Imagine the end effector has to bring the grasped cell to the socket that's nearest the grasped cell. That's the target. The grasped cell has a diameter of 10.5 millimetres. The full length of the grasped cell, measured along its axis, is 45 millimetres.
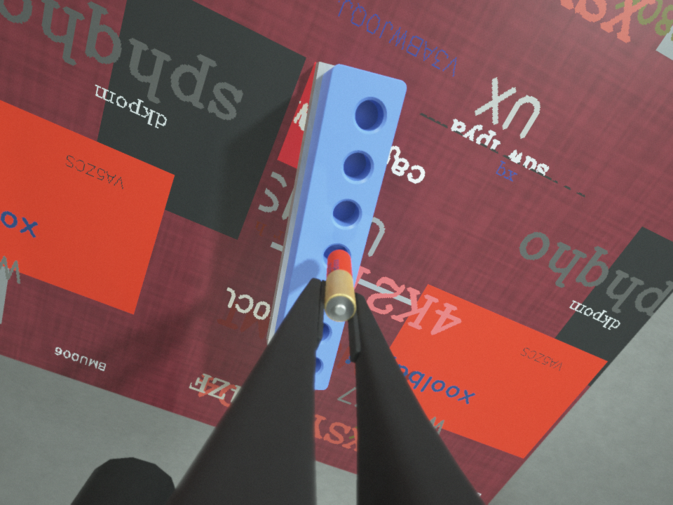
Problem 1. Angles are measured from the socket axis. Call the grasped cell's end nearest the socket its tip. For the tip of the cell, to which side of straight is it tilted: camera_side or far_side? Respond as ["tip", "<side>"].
["tip", "far_side"]

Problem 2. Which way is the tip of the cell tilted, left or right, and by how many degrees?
Right, 6 degrees

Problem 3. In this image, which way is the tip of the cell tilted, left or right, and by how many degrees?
Right, 6 degrees

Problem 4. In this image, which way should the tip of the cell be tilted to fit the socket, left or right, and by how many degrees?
Left, 6 degrees

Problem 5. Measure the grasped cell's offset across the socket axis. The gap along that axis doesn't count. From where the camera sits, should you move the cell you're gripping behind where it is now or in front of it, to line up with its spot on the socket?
Behind

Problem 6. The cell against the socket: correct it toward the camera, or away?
away

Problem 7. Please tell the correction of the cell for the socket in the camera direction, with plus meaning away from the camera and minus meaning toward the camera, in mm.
+4 mm
